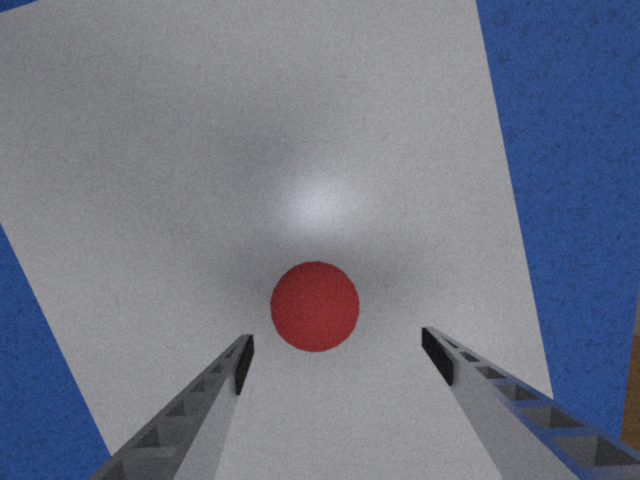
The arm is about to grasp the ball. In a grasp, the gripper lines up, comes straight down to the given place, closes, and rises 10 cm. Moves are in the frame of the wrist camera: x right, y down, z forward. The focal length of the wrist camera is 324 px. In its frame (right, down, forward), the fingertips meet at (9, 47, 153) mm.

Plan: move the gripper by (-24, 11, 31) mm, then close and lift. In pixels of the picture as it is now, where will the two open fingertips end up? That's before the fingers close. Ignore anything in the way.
(222, 344) and (361, 339)

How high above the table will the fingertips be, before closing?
42 mm

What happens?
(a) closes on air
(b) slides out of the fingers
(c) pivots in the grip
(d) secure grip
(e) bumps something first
b

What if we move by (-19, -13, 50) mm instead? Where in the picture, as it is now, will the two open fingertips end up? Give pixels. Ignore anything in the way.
(239, 297) and (366, 292)

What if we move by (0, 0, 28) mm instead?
(264, 327) and (405, 321)

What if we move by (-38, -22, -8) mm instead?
(165, 300) and (343, 293)

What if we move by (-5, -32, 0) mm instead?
(243, 276) and (411, 270)
